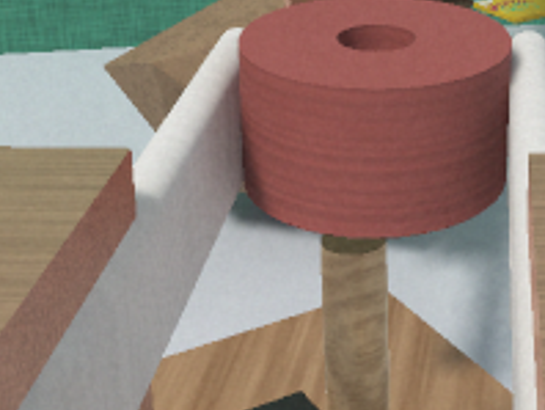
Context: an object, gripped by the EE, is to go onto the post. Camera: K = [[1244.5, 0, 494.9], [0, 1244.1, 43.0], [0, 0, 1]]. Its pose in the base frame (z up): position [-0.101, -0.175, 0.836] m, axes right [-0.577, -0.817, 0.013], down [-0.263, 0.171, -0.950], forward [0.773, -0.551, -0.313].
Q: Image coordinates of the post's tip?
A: (353, 239)

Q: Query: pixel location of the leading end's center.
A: (376, 176)

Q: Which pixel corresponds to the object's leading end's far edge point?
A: (373, 123)

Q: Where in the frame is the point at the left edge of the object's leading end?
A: (244, 178)

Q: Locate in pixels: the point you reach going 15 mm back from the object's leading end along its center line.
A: (376, 51)

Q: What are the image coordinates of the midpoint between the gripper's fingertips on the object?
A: (385, 90)

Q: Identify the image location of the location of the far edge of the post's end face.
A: (353, 224)

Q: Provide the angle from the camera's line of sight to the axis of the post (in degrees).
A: 62.9°

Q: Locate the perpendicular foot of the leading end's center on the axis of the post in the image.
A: (351, 160)

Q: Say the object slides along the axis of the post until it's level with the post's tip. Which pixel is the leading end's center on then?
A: (377, 257)

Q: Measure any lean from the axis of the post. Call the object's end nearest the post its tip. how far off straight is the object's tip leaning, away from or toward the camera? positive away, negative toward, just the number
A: +1.9°

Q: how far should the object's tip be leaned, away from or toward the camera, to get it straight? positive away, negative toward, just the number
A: -1.9°

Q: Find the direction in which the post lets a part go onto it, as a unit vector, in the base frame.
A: [0.00, 0.00, -1.00]

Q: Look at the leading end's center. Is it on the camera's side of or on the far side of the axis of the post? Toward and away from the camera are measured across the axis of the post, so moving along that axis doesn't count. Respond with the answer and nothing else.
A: camera's side

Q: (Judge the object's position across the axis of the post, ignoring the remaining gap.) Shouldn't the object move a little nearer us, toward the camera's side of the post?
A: No

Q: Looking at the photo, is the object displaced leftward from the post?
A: No

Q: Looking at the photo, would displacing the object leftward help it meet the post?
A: Yes

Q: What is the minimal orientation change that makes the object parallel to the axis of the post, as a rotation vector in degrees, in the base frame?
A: [0, 2, 0]
